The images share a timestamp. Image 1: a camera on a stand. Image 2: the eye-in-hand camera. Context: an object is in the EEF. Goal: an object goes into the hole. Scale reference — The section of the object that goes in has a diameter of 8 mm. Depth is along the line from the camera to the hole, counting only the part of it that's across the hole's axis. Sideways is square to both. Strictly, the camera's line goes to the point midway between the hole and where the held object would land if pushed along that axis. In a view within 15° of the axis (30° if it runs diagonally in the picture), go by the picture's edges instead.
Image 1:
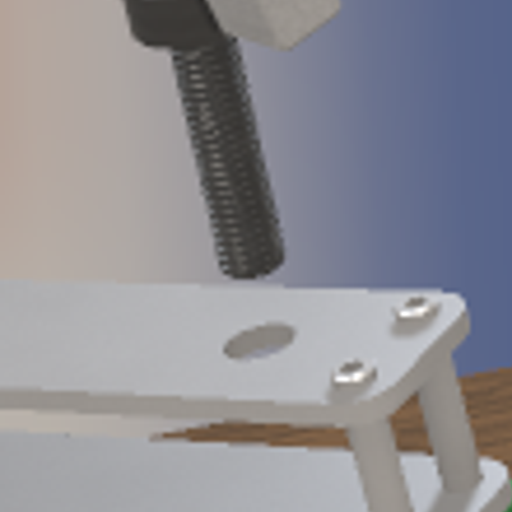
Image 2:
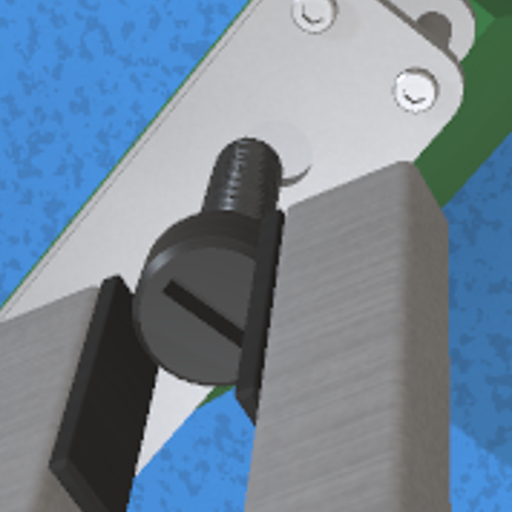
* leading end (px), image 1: (253, 262)
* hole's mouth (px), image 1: (259, 341)
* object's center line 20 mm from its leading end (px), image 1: (219, 113)
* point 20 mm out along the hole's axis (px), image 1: (216, 189)
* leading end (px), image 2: (249, 168)
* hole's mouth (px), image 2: (277, 154)
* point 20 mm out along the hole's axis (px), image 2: (245, 222)
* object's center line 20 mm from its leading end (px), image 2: (232, 235)
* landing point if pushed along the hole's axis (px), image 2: (263, 139)
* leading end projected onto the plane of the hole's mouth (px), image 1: (273, 331)
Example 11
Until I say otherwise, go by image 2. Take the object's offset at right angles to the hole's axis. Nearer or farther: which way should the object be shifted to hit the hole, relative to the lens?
Farther
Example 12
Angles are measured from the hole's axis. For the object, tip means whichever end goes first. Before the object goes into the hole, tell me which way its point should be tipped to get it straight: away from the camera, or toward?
Toward
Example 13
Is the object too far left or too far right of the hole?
left
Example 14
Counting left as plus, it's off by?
2.2 mm
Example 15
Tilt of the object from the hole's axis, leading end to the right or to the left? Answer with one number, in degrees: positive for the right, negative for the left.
-5
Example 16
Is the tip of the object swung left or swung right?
It's swung left.
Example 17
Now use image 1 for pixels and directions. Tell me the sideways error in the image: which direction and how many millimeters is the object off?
Right, 1.8 mm
